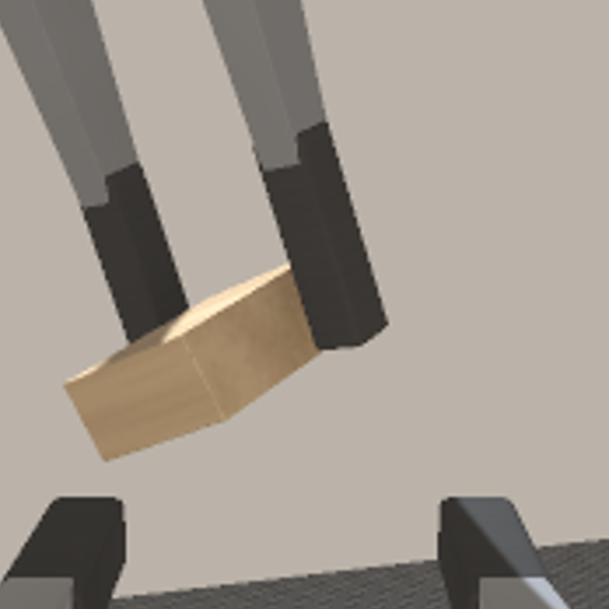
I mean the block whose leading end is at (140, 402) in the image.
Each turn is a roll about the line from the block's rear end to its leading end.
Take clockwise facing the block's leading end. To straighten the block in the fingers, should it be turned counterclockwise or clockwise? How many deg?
Clockwise, 12°
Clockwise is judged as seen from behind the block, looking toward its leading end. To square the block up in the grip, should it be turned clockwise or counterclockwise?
Counterclockwise
